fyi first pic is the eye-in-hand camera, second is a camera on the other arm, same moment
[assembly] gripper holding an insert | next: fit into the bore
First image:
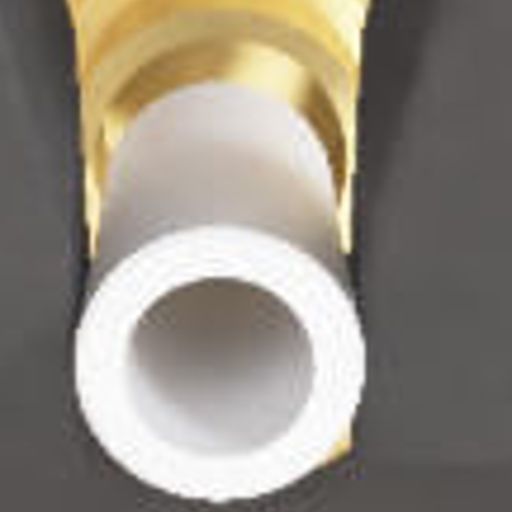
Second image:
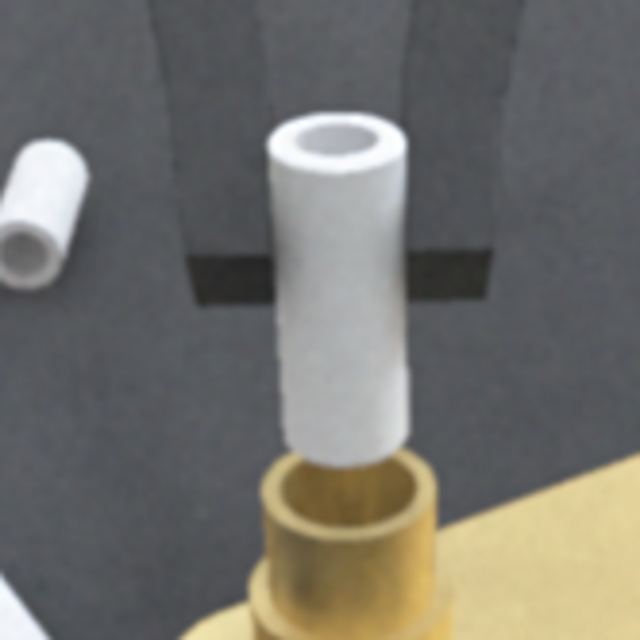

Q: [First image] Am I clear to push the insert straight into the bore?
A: Yes. It's lined up and straight, so push it straight in.
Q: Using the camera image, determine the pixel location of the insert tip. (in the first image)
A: [218, 193]
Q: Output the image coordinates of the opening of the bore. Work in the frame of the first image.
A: [221, 163]
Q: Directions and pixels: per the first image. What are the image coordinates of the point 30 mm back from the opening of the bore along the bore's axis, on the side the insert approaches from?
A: [222, 317]
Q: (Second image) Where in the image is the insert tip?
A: [345, 431]
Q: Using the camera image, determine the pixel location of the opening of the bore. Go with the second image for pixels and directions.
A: [348, 487]
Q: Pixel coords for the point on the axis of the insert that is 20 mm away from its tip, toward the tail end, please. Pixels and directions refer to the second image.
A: [339, 247]
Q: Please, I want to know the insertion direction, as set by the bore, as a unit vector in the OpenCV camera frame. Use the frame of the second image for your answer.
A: [0.02, 0.85, 0.53]
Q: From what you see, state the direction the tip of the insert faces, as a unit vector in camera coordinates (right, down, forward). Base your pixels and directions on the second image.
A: [0.02, 0.85, 0.53]
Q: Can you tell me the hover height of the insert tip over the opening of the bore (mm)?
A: 6.7 mm
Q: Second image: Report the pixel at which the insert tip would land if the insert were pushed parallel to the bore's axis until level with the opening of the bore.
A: [347, 487]
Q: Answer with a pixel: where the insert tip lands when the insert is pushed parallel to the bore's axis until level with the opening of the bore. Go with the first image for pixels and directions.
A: [218, 164]
